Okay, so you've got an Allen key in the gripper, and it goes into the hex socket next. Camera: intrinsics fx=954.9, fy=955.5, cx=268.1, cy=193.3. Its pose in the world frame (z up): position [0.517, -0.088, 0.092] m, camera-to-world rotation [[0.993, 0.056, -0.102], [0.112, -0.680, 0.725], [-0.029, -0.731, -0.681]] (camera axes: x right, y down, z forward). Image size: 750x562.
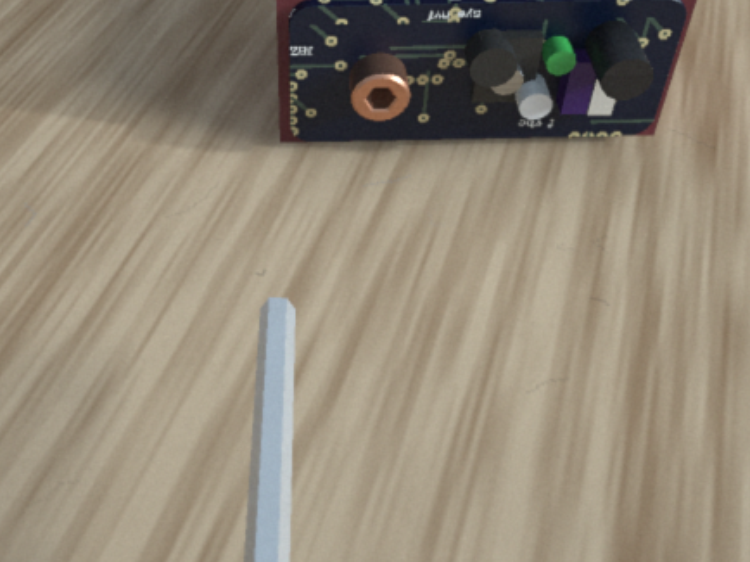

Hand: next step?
Swing the Allen key's back end 6 deg farther from the camera, pivoting on its tip. Twist it 2 deg counterclockwise, as seen from its back end. Move the Allen key 13.4 mm right and 6.4 mm farther from the camera. Then slide it straight in.

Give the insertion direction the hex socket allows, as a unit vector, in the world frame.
[-0.11, 0.99, 0.00]

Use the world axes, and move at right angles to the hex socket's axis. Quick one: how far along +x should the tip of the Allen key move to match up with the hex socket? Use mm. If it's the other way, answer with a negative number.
13.7

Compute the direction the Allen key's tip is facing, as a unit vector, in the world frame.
[-0.08, 0.99, -0.10]

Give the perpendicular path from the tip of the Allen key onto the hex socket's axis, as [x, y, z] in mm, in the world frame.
[13.7, 1.5, -5.4]

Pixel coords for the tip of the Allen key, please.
(277, 307)

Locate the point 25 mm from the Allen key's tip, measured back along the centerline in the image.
(268, 529)

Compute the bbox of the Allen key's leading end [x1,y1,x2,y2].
[261, 296, 294, 318]

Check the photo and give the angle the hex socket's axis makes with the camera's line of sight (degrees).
38 deg

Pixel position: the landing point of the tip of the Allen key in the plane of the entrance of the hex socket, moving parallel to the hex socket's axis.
(276, 68)

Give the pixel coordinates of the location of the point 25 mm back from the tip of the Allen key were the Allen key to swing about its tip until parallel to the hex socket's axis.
(278, 547)

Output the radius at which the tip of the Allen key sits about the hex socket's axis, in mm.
14.8 mm
